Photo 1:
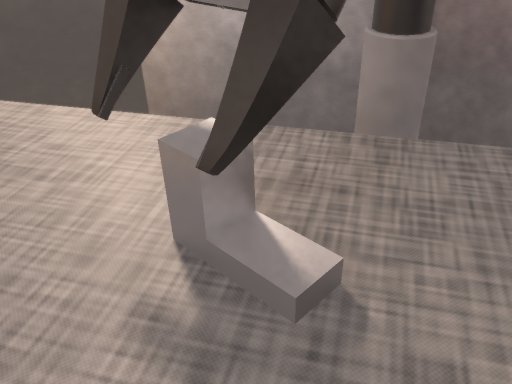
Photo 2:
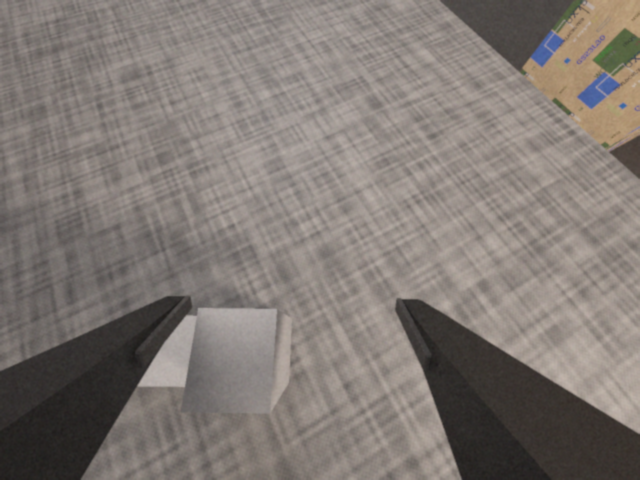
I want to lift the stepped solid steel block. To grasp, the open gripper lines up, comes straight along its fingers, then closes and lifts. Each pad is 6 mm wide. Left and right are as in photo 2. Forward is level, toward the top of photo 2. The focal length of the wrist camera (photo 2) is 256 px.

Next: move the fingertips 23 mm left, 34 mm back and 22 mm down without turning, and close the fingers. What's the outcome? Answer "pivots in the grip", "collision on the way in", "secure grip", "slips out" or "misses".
secure grip
